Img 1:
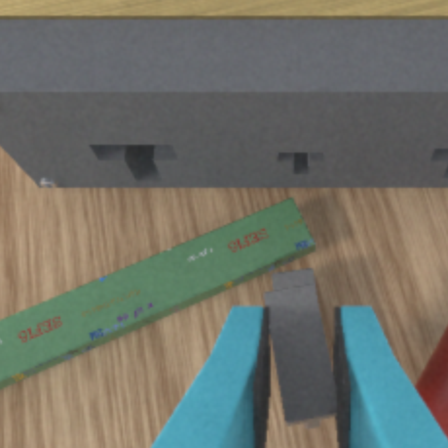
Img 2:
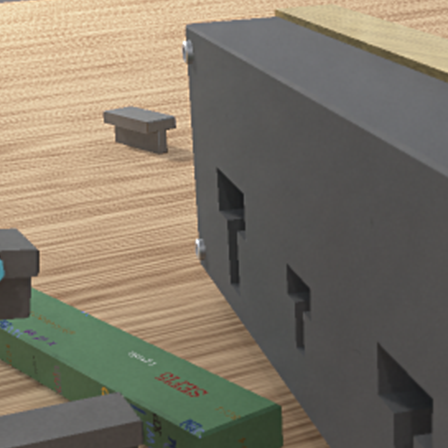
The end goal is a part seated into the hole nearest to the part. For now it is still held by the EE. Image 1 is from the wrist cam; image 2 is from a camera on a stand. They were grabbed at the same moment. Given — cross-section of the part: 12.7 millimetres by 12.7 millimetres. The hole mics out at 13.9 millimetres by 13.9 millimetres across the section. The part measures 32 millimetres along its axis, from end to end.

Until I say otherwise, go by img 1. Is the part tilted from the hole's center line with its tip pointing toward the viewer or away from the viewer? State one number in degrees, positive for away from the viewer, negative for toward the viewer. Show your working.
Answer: If it were straight, the part would be seen about 75° from end-on
It's seen about 68° from end-on
Its tail end leans 75 - 68 = 7° toward the viewer, so its tip points away from the viewer
So: 7

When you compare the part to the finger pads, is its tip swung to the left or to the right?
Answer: Left

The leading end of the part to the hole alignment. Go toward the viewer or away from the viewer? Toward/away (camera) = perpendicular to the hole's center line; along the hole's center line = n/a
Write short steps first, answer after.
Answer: Img 1: tip at (289, 296), hole at (300, 163)
Img 2: tip at (28, 276), hole at (299, 314)
Let g be the gap along the axis, d the offset away from img 1's camera, and s the offset to the right in img 1
s ≈ -3.1 mm
In img 1 it looks 33.8 mm out along the axis: 0.89 g + 0.45 d = 33.8
In img 2 it looks -11.7 mm across the axis (down is positive): 0.93 d + 0.38 s = -11.7
Solving: g = 43.7 mm, d = -11.3 mm
So: Away

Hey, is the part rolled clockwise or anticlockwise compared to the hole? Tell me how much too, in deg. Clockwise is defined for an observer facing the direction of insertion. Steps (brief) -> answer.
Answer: Across its tip, its midline runs from (266, 300) to (311, 292)
Matched to the hole, that would run from (266, 300) to (311, 292)
So it's rolled about 0°
So: 0°

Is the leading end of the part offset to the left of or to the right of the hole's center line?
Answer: Left
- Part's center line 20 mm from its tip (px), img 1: (303, 373)
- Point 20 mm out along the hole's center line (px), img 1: (300, 226)
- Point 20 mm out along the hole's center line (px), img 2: (182, 330)
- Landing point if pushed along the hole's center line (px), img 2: (291, 244)
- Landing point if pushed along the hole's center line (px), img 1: (290, 145)

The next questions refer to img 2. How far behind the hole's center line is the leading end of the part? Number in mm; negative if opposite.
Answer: -1.1

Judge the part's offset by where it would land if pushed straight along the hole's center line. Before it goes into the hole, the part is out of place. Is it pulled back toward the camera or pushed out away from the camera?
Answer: Pulled back
